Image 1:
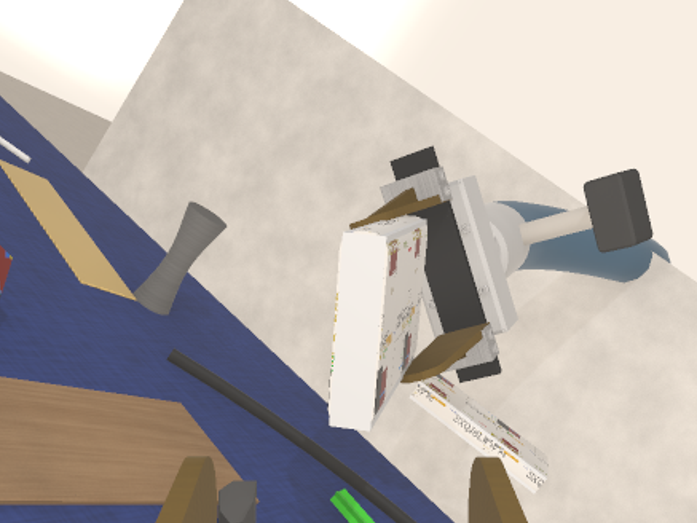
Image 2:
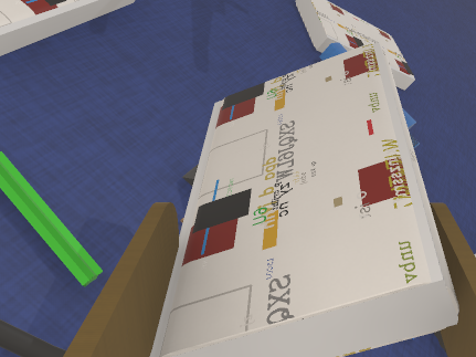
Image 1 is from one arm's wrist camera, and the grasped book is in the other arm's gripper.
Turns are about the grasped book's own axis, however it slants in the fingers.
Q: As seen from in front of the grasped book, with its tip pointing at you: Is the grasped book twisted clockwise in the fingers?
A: Yes
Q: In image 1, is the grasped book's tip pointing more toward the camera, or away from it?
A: Toward
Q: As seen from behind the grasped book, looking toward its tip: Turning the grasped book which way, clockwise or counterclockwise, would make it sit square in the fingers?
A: Clockwise
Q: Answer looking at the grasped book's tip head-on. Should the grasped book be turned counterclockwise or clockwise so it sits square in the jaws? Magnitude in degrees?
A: Counterclockwise, 23°
